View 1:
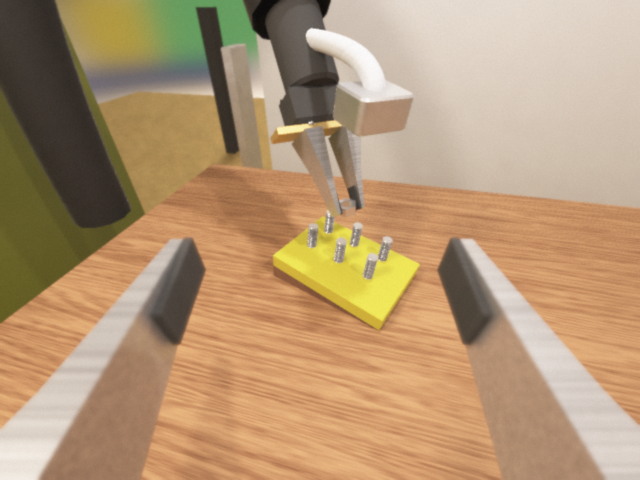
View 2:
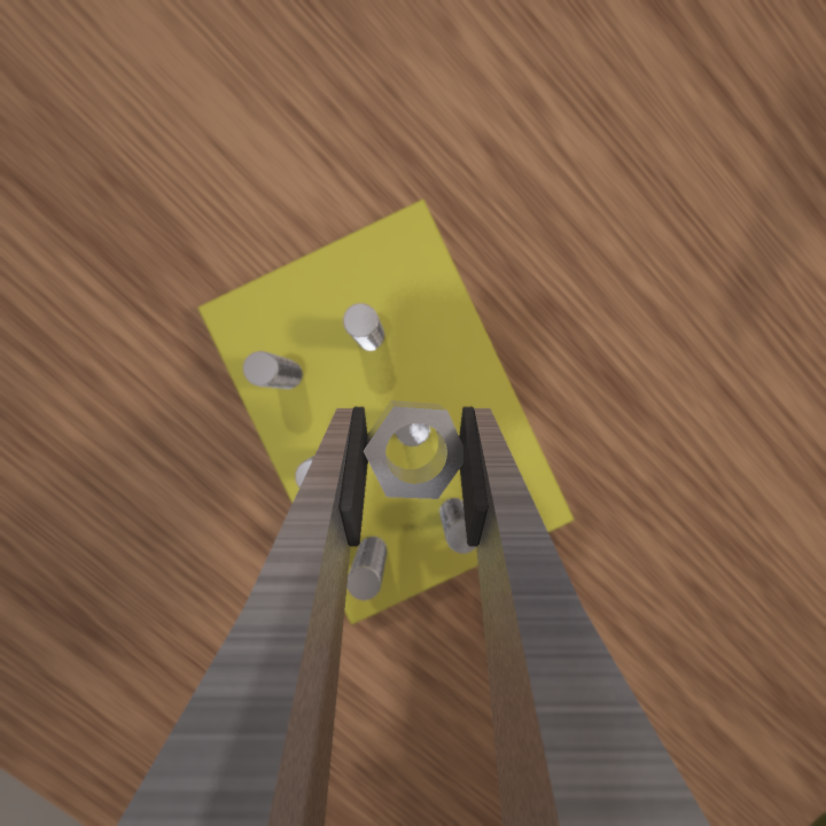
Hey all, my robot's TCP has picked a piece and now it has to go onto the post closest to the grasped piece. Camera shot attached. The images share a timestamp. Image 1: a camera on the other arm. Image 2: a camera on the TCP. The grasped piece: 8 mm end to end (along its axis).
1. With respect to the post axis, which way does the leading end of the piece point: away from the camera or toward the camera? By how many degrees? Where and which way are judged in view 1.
2° toward
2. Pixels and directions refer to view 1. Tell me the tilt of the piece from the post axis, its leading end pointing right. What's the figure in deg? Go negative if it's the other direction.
10
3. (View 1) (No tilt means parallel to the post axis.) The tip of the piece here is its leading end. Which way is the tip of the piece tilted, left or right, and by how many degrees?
Right, 10 degrees
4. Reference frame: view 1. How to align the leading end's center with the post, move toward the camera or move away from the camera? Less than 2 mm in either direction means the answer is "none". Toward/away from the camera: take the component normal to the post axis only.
none
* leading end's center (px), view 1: (346, 212)
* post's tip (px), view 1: (341, 240)
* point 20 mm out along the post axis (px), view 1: (344, 224)
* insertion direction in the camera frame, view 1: [-0.08, 0.75, 0.66]
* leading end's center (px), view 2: (411, 442)
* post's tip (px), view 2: (412, 429)
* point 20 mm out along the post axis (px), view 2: (411, 435)
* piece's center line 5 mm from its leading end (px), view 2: (414, 448)
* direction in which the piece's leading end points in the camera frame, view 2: [-0.12, -0.15, 0.98]
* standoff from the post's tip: 33.4 mm
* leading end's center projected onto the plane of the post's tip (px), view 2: (411, 430)
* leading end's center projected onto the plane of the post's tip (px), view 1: (341, 240)
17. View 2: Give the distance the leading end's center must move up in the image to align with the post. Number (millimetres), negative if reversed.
0.2
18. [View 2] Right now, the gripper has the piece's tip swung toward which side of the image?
Left
